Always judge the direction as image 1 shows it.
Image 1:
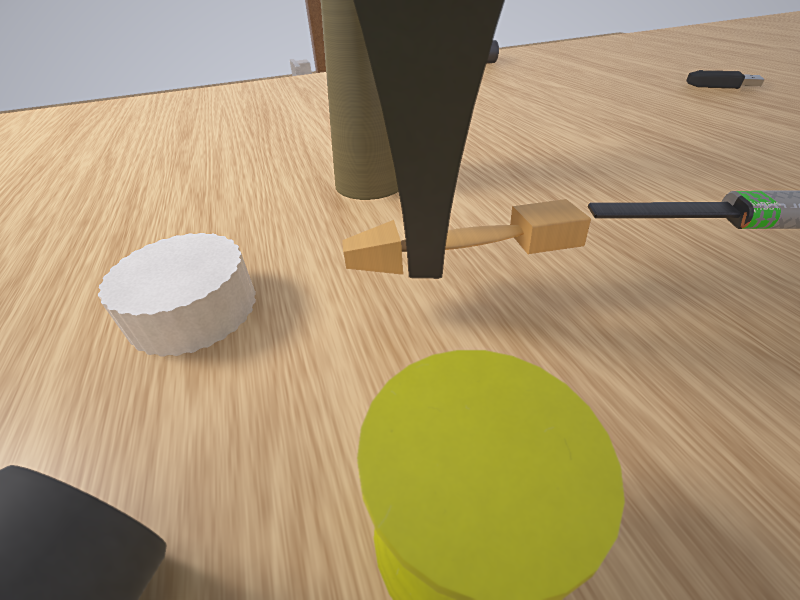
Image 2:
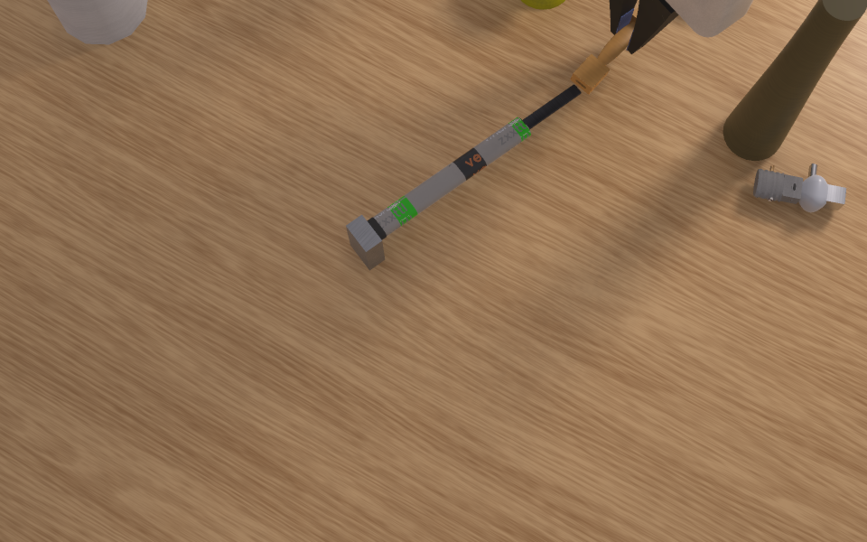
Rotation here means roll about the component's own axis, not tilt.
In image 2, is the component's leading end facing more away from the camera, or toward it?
toward

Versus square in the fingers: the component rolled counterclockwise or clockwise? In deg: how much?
counterclockwise, 5°
